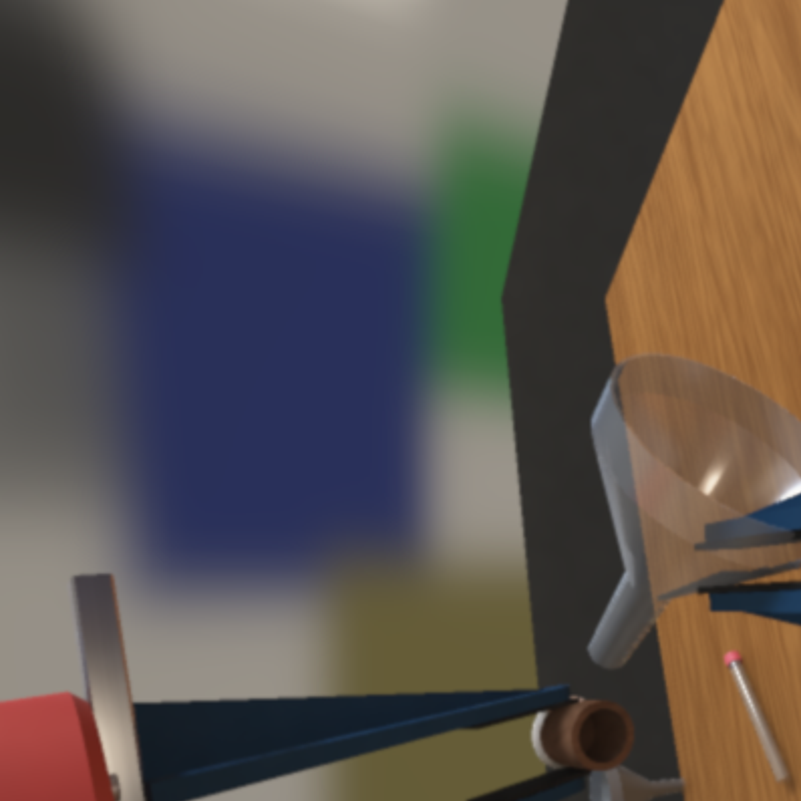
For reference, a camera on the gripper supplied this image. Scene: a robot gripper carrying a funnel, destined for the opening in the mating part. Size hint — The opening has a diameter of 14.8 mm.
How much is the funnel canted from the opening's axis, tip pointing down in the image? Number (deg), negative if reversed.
34
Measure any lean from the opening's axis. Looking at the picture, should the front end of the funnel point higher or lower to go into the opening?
higher
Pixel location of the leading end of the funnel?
[607, 653]
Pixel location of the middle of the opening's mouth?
[603, 735]
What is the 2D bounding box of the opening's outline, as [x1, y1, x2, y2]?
[578, 708, 627, 763]
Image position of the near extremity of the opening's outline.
[578, 737]
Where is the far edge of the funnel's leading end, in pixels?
[624, 653]
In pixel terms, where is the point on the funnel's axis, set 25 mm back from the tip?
[644, 592]
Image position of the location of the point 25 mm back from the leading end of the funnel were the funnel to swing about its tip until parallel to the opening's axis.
[654, 646]
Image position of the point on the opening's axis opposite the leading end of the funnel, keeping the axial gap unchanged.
[613, 736]
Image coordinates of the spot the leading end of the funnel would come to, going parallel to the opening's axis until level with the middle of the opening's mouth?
[598, 654]
